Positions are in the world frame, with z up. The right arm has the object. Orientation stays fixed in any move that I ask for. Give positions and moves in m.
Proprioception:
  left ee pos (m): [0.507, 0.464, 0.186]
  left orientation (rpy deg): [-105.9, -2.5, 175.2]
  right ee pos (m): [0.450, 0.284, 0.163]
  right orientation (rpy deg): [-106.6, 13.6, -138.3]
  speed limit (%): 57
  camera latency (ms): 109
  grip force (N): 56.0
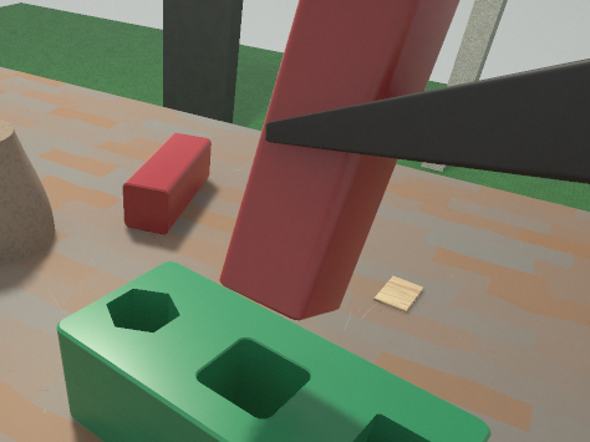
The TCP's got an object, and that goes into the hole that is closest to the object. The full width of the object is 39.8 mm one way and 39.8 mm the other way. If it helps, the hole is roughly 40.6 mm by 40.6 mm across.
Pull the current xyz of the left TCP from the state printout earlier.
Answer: [0.507, 0.464, 0.186]
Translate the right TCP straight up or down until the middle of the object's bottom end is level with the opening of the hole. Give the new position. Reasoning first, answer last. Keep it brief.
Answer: Now at [0.450, 0.284, 0.163]
Move by [0.000, 0.000, -0.043]
x: 0.450 + 0.000 = 0.450
y: 0.284 + 0.000 = 0.284
z: 0.163 - 0.043 = 0.120
Answer: [0.450, 0.284, 0.120]
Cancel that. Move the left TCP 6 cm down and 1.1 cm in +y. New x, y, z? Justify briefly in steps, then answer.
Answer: Now at [0.507, 0.464, 0.186]
Move by [0.000, 0.011, -0.060]
x: 0.507 + 0.000 = 0.507
y: 0.464 + 0.011 = 0.475
z: 0.186 - 0.060 = 0.126
Answer: [0.507, 0.475, 0.126]
